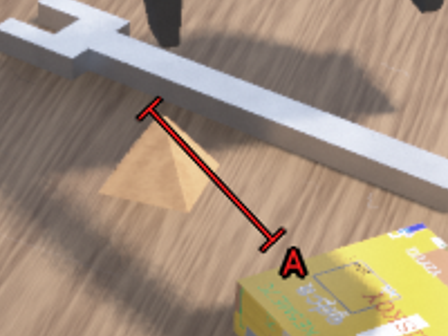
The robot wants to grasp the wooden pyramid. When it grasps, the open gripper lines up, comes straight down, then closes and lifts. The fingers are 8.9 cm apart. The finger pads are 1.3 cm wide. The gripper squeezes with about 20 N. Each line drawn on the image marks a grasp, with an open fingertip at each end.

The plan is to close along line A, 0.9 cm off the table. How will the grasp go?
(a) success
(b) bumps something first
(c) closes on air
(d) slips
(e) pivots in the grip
d
